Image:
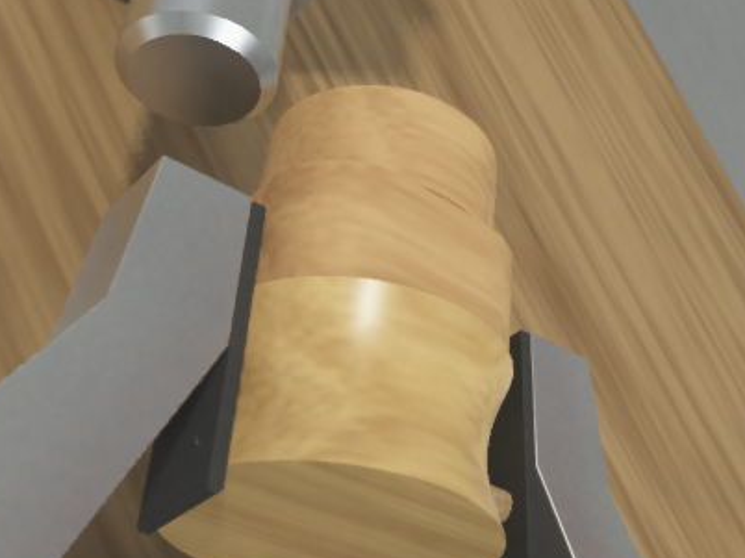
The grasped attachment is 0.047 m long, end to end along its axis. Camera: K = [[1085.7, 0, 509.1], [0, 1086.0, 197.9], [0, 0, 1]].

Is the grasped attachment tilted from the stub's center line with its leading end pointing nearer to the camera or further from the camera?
nearer

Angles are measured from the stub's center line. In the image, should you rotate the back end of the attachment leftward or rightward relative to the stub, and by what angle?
Rightward, 3°

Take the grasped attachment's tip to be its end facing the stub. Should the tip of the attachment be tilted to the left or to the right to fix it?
The tip should be tilted to the left.

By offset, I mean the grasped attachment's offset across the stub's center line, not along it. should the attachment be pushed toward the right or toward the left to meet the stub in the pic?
toward the left

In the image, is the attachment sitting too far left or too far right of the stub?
Right

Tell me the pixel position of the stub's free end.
(194, 82)

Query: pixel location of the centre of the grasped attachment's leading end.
(384, 162)

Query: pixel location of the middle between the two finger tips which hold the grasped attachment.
(370, 294)

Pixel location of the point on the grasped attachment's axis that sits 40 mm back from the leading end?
(339, 469)

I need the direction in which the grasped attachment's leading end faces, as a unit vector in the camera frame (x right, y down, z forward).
[0.04, -0.79, 0.62]

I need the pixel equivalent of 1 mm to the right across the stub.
8.1

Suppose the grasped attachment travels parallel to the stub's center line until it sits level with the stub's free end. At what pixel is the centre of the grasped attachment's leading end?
(389, 84)
